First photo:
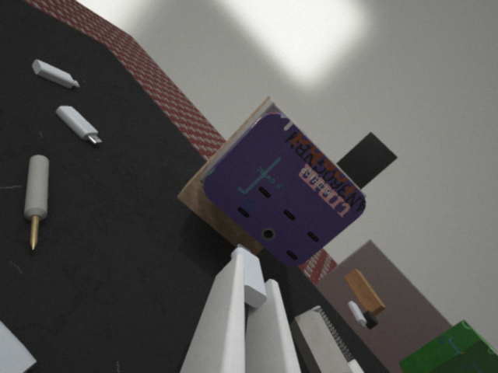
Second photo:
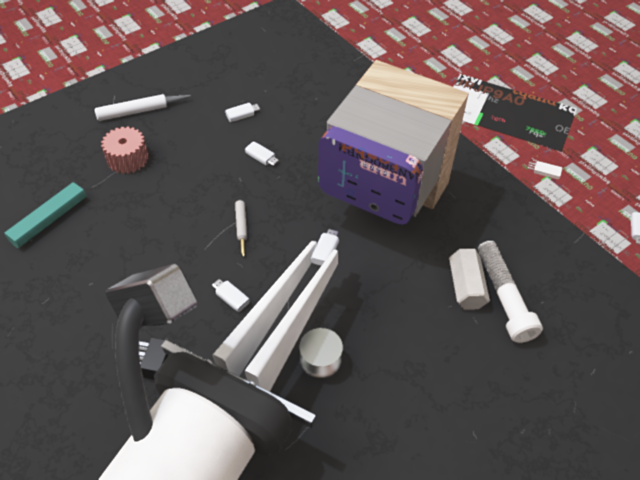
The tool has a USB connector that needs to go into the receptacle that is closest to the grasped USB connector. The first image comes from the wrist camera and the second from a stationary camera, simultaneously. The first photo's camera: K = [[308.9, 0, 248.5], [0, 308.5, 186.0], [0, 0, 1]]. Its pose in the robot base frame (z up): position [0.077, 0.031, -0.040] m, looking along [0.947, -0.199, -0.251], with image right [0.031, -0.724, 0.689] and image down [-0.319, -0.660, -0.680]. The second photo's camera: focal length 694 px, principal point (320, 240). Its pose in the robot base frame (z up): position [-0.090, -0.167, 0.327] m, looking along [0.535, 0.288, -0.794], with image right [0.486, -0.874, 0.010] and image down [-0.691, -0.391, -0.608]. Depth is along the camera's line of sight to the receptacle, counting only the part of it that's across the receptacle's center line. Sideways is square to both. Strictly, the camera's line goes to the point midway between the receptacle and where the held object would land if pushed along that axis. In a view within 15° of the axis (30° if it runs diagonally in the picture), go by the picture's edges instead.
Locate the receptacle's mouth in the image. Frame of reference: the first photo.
(243, 212)

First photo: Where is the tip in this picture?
(243, 248)

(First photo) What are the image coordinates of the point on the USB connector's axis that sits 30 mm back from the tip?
(250, 292)

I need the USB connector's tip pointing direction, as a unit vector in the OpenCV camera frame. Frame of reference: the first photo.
[-0.11, -0.39, 0.91]

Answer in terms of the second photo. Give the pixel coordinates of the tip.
(333, 231)

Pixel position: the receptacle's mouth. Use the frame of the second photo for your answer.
(351, 197)

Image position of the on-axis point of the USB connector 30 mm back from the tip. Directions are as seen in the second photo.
(320, 259)

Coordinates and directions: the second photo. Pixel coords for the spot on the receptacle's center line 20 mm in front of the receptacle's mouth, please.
(339, 214)

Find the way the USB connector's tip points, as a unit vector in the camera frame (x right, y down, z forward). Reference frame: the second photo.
[0.34, -0.72, 0.60]

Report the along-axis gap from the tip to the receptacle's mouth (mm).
36.7 mm

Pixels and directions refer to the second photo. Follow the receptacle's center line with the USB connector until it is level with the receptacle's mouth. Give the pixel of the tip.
(355, 200)

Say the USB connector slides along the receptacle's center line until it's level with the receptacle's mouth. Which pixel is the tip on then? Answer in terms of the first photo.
(246, 217)

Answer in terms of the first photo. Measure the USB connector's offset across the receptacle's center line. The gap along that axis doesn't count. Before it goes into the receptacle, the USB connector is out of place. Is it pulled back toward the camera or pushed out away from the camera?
Pushed out

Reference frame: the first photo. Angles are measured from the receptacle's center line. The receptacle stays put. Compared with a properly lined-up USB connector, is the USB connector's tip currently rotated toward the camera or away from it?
The tip is rotated 4° toward the camera.

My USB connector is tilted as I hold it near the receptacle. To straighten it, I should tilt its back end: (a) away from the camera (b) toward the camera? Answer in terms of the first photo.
b

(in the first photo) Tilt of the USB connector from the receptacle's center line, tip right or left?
left

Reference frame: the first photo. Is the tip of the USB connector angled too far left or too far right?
Too far left
